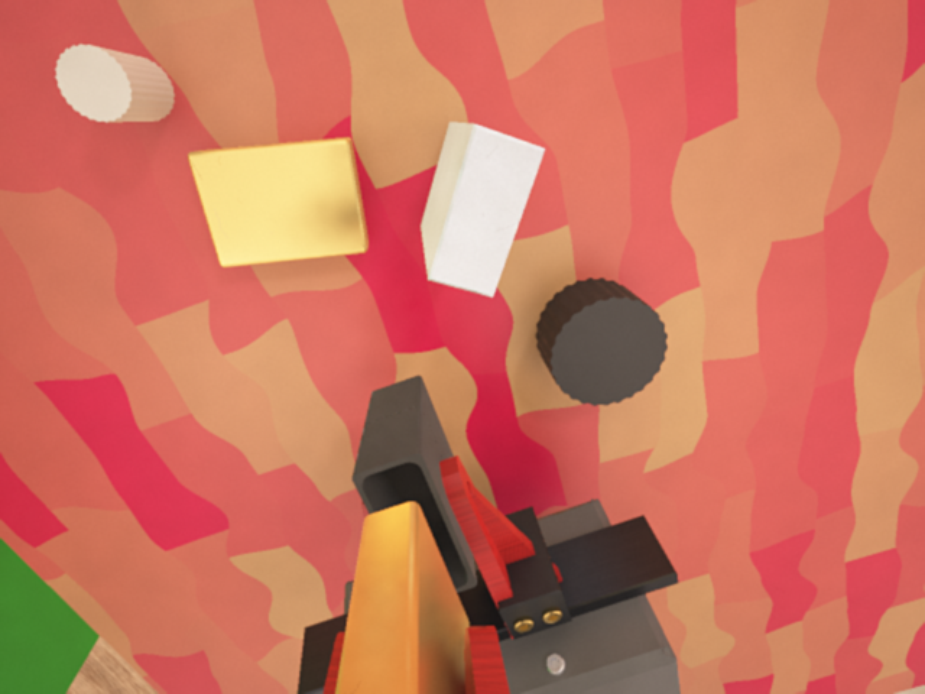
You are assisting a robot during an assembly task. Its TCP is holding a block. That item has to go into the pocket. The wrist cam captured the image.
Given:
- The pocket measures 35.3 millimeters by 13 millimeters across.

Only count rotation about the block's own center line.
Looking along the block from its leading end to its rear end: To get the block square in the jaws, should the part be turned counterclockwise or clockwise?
Counterclockwise
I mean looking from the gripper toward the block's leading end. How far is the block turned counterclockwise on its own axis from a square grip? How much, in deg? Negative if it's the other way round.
20
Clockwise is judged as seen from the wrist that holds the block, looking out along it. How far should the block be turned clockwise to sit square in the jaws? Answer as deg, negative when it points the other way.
20
